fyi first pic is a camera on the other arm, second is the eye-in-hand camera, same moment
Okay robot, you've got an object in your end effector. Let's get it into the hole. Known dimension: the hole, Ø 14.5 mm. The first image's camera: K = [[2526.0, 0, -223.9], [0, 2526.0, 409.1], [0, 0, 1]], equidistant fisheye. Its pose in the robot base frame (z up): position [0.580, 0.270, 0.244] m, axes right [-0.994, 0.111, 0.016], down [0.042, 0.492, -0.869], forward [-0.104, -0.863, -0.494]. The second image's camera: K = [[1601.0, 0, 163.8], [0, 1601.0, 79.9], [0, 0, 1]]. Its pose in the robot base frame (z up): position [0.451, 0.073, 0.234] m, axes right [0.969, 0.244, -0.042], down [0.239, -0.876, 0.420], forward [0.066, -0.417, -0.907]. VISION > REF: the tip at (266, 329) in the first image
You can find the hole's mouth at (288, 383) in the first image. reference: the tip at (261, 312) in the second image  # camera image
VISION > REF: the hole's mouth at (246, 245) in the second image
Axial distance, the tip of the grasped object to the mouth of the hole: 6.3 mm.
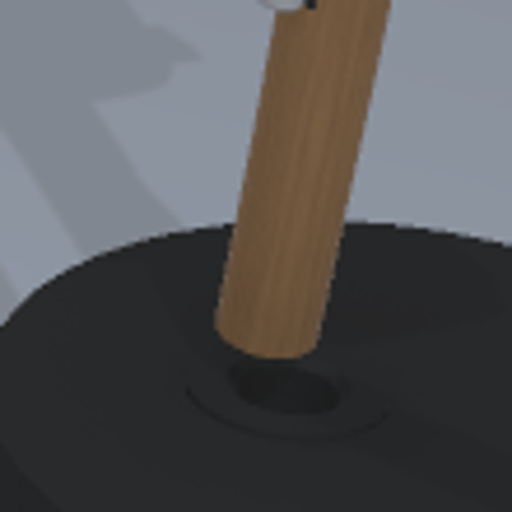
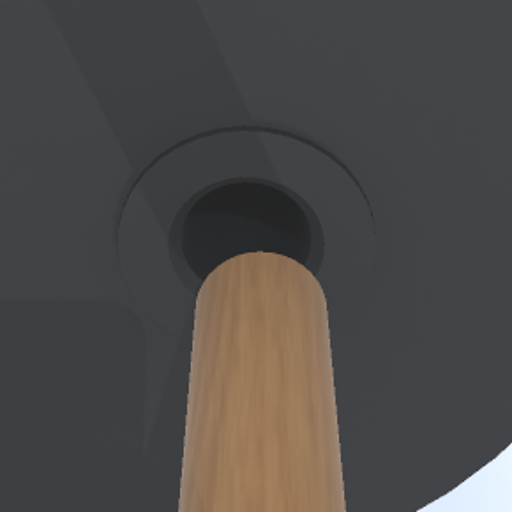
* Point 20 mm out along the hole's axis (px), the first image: (305, 250)
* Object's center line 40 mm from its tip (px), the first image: (321, 68)
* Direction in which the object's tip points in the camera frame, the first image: [-0.07, 0.81, 0.58]
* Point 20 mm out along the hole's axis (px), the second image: (246, 350)
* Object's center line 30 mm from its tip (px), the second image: (261, 460)
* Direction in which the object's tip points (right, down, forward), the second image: [0.06, -0.31, 0.95]
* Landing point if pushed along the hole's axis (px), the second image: (260, 280)
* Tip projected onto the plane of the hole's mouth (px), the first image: (261, 370)
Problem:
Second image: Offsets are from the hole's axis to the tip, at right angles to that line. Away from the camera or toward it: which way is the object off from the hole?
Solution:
away
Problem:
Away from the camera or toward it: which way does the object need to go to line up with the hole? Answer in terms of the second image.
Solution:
toward
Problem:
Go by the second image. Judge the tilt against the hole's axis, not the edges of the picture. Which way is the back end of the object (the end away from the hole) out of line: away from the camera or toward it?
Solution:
Toward it
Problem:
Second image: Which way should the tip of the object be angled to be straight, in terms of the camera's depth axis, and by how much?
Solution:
Toward the camera, 7°
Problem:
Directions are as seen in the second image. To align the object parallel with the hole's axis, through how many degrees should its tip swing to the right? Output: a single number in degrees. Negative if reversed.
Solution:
-1
